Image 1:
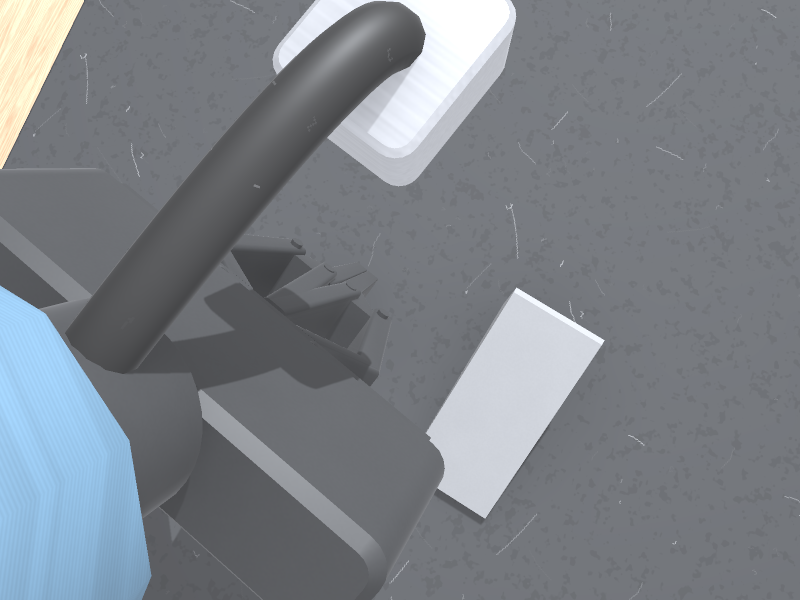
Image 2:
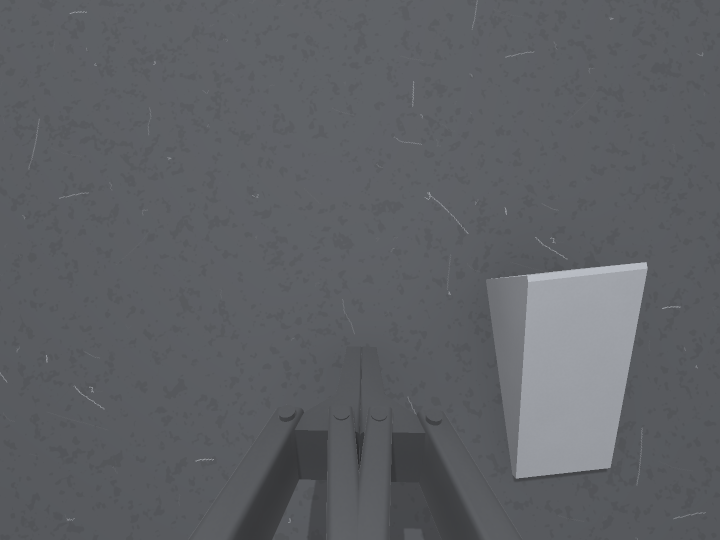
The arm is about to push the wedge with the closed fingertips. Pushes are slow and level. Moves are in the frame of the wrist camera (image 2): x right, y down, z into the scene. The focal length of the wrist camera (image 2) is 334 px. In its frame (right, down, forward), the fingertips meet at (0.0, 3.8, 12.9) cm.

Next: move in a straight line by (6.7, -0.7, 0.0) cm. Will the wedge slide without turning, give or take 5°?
Yes.
